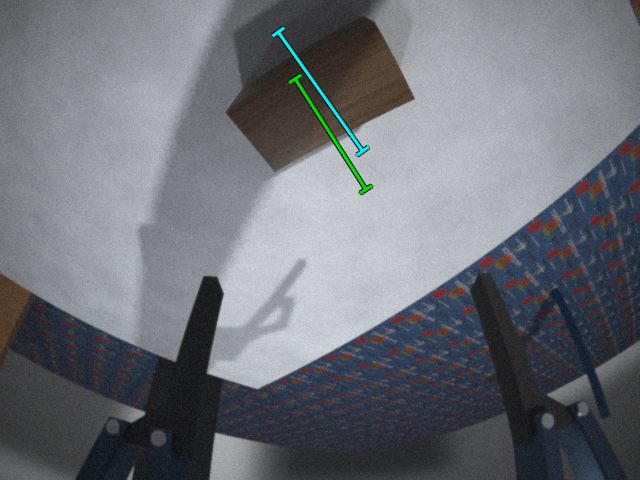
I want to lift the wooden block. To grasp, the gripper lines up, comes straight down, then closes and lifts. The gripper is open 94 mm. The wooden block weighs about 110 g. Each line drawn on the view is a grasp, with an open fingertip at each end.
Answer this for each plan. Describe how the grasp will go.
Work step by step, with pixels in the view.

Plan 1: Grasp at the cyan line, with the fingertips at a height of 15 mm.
Open fingertips: [278, 32] and [362, 151]
Way in: clear.
The fingers overlap it by 29 mm from their tips.
Width at the pads: 46 mm
Once gripped, the pads press on it head-on.
Weight: about 110 g
Center of mass: [319, 89], 1 mm horizontally from the middle of where it's gripped
The pads can hold that.
Answer: It's held firmly, and lifts cleanly.
